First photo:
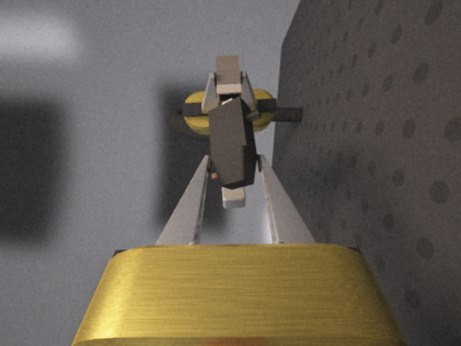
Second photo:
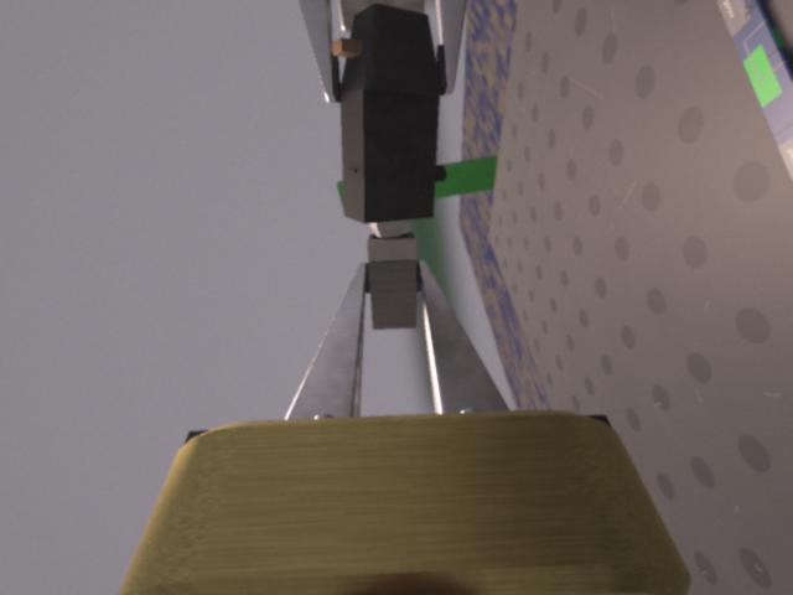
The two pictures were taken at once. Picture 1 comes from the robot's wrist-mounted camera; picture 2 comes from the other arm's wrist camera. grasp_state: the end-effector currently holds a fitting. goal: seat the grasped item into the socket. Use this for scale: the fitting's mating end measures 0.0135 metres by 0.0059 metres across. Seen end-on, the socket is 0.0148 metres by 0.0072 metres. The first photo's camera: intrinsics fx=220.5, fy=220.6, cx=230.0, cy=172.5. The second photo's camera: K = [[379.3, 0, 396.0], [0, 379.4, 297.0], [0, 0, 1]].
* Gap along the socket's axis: 1 mm
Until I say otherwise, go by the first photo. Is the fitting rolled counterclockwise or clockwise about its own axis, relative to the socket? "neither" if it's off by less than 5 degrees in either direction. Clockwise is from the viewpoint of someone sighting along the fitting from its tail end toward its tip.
Counterclockwise
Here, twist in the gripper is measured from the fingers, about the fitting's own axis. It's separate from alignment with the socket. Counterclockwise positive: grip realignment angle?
-30°
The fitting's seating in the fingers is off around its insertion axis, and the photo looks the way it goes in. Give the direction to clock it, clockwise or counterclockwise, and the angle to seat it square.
clockwise, 30°
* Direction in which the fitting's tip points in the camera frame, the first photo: [-0.09, -0.94, 0.34]
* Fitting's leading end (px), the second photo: (388, 235)
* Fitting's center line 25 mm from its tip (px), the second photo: (389, 167)
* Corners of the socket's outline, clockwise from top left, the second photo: (373, 234), (409, 233), (410, 237), (372, 238)
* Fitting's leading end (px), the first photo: (228, 101)
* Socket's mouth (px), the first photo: (229, 97)
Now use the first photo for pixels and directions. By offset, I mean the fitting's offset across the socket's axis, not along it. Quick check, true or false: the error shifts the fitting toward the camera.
False
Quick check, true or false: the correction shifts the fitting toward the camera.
True
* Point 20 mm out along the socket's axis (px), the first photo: (230, 119)
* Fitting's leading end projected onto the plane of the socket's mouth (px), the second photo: (388, 238)
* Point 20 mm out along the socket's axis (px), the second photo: (389, 183)
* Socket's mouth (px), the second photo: (391, 236)
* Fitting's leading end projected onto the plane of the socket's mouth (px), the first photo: (228, 100)
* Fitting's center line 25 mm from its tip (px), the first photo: (231, 128)
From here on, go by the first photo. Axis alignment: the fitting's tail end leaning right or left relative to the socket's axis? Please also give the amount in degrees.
3 degrees right
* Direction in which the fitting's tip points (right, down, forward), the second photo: [-0.02, 0.93, 0.38]
